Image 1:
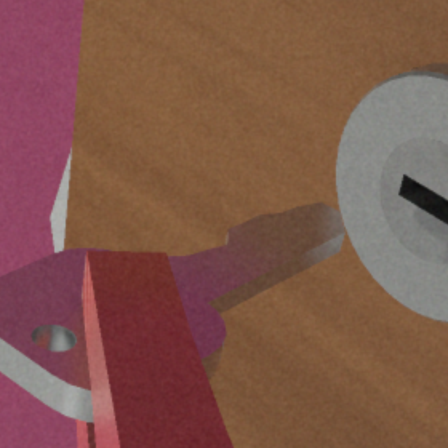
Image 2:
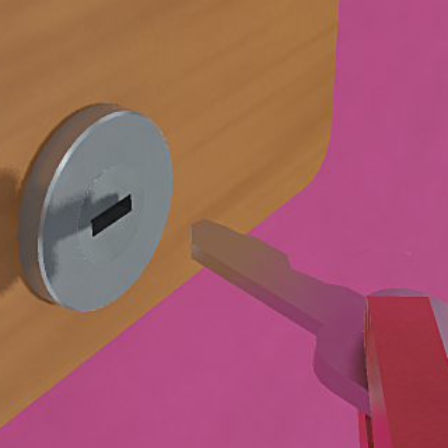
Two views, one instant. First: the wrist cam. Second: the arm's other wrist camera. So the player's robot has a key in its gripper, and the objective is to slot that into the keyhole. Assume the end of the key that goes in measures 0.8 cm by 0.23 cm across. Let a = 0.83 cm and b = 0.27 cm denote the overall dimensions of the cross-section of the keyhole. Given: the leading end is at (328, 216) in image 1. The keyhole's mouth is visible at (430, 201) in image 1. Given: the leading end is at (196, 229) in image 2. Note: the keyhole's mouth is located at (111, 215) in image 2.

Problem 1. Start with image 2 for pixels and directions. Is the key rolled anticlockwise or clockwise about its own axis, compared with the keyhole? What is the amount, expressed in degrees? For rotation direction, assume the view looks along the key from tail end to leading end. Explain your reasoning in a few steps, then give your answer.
Across its leading end, its midline runs from (196, 236) to (197, 221)
Matched to the keyhole, that would run from (196, 236) to (197, 222)
So it's rolled about 1° clockwise
Answer: 1 degree clockwise
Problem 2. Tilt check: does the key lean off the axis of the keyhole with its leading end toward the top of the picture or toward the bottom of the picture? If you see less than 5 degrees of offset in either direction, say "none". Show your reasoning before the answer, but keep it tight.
Leading end at (196, 229)
20 mm back along its center line: (312, 298)
If it were straight, that would be at (327, 278)
The difference has a component of 24.2 px toward the bottom of the picture
At about 8.15 px/mm, that's 24.2 / 8.15 = 3.0 mm
Its tail end leans asin(3.0 / 20) = 9° that way, so its leading end points toward the top of the picture
Answer: Up
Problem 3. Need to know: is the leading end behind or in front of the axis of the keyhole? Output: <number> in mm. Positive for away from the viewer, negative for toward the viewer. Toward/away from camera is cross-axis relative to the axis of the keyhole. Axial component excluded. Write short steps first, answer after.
Image 2: leading end at (196, 229), keyhole at (111, 215)
Image 1: leading end at (328, 216), keyhole at (430, 201)
Let g be the gap along the axis, d the offset away from image 2's camera, and s the offset downward in image 2
s ≈ -2.2 mm
In image 2 it looks 11.0 mm out along the axis: 0.82 g + 0.57 d + 0.01 s = 11.0
In image 1 it looks -2.5 mm across the axis (down is positive): -0.99 d - 0.11 s = -2.5
Solving: g = 11.5 mm, d = 2.8 mm
Answer: 2.8
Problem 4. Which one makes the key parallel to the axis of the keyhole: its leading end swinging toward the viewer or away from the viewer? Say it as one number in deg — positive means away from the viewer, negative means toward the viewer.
-5
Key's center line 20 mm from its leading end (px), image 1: (205, 277)
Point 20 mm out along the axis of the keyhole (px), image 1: (291, 257)
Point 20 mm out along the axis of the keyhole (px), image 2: (235, 262)
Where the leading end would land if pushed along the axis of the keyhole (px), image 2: (128, 203)
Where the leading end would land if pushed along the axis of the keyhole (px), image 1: (405, 186)
